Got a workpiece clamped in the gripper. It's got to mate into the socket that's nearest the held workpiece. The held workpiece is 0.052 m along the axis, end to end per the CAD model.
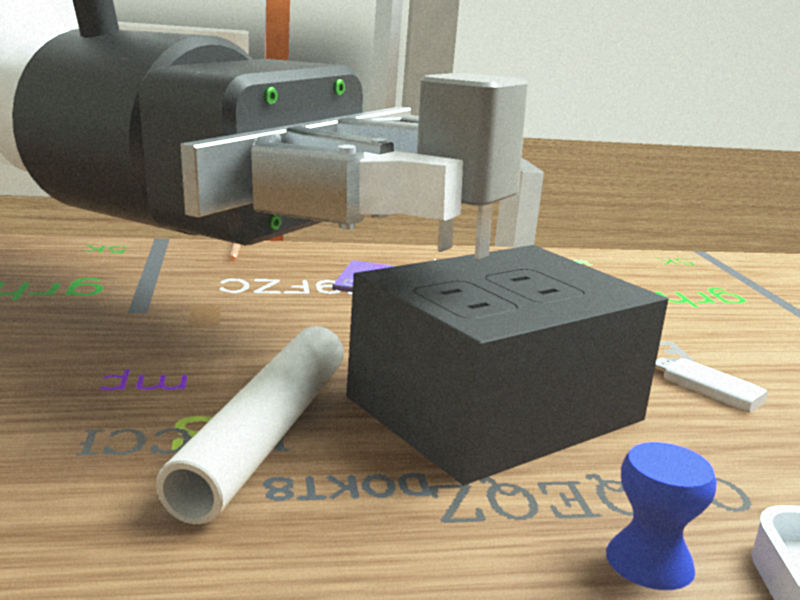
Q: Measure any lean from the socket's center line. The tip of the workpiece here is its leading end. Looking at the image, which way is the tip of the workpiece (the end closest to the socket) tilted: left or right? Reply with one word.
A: right

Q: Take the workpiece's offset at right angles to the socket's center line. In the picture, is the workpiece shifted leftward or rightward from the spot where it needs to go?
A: It's shifted leftward.

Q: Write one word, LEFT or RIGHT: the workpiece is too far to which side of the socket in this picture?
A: LEFT

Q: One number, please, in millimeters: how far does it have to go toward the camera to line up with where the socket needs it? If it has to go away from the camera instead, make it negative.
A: +7 mm

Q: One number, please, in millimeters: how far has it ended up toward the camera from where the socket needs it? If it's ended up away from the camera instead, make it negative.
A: -7 mm

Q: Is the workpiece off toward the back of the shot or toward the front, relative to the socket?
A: Toward the back
